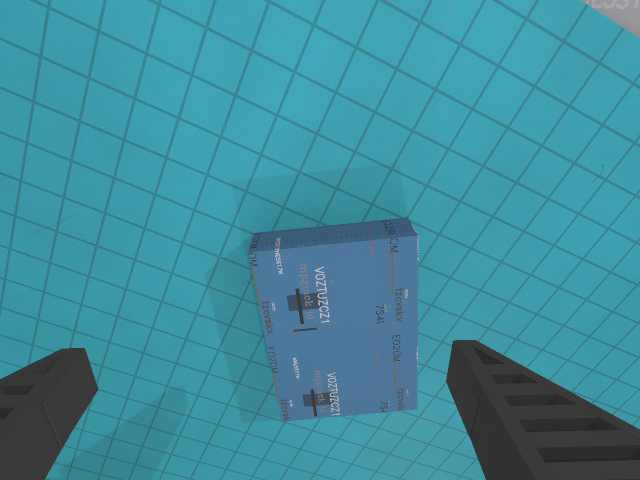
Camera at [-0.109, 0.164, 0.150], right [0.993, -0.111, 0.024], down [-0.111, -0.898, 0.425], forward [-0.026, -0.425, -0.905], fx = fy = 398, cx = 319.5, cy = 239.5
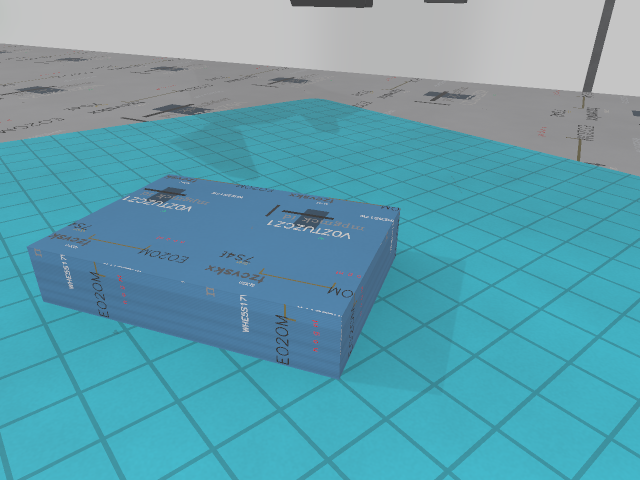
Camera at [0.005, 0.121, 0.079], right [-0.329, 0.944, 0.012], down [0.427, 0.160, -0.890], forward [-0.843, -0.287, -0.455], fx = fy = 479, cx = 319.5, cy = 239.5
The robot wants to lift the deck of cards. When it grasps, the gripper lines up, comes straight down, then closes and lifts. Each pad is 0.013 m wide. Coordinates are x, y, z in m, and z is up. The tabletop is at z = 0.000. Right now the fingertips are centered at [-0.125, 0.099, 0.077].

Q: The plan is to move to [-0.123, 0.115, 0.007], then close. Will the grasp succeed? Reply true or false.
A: false

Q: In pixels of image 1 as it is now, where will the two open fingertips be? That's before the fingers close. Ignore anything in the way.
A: [175, 199] and [397, 196]
